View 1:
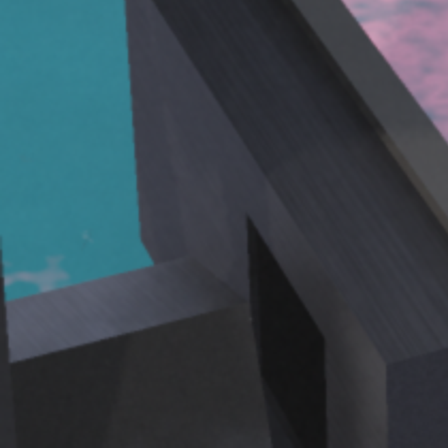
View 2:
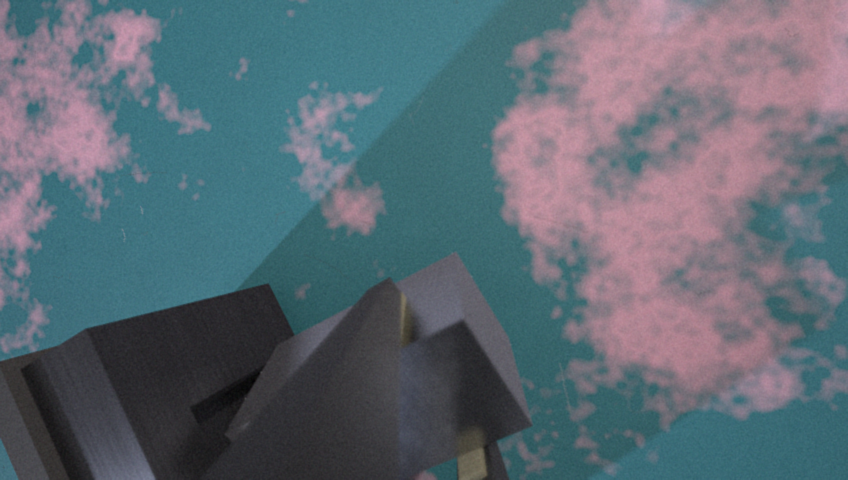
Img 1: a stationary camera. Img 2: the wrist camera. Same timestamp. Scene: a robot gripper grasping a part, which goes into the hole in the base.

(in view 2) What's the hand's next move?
Roll the part 22 degrees clockwise, as seen from its rear end. Then push it straight in.
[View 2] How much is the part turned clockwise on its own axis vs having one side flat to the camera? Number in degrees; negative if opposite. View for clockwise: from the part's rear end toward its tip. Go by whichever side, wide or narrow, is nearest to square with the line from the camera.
-35
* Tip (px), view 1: (234, 373)
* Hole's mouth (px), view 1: (287, 358)
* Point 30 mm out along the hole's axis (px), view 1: (78, 417)
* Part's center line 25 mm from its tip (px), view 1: (58, 420)
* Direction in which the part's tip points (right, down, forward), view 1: [0.90, -0.19, 0.40]
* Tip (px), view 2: (292, 423)
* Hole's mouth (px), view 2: (267, 435)
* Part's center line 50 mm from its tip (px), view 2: (476, 336)
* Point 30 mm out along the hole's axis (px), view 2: (369, 384)
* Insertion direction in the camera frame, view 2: [-0.86, 0.48, 0.18]
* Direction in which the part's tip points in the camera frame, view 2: [-0.87, 0.47, 0.19]
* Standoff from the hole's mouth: 7.7 mm
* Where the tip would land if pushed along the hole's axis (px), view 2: (267, 435)
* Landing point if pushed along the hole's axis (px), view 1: (287, 359)
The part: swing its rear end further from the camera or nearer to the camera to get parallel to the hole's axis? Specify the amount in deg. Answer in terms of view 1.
Nearer, 1 degree
